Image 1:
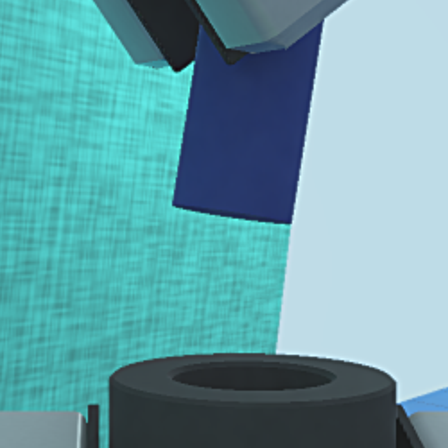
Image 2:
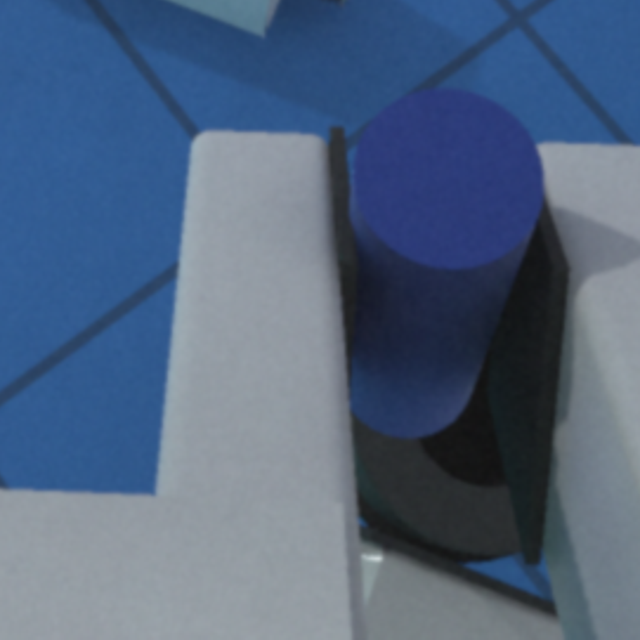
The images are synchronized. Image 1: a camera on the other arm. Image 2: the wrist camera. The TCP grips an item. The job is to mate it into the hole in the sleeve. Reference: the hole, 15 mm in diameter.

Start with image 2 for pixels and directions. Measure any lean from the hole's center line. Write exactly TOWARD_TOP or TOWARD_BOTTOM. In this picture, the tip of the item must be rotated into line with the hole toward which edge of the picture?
TOWARD_TOP

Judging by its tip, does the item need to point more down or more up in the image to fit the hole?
up

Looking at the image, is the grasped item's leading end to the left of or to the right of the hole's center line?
left

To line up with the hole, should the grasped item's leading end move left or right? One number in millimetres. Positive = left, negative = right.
-9.4

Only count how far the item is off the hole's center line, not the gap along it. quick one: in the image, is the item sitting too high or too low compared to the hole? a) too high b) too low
a

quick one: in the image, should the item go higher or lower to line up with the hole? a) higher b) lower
b

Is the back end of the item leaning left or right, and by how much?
Left, 2°

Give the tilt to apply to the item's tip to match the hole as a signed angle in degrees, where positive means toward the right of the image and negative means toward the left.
-2°

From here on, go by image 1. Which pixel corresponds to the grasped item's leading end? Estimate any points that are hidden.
(231, 214)

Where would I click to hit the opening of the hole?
(251, 375)

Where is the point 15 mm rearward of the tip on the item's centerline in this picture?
(254, 68)

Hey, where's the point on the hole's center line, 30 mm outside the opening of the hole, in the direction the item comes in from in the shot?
(253, 54)

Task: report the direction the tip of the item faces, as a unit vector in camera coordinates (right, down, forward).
[-0.16, 0.99, 0.00]

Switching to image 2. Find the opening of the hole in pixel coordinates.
(489, 405)

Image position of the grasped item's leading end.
(404, 367)

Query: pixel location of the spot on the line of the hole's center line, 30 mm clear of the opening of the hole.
(542, 385)

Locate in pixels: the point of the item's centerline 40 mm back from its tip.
(439, 214)

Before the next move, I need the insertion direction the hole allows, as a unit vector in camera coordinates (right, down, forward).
[0.01, 0.32, 0.95]

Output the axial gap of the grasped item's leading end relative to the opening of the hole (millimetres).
14.7 mm

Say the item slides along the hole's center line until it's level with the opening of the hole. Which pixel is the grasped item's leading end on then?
(390, 378)

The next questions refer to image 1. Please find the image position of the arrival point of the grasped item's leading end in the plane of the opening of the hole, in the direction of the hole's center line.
(230, 358)

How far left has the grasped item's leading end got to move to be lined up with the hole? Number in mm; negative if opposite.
-2.0

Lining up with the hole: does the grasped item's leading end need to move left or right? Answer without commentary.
right
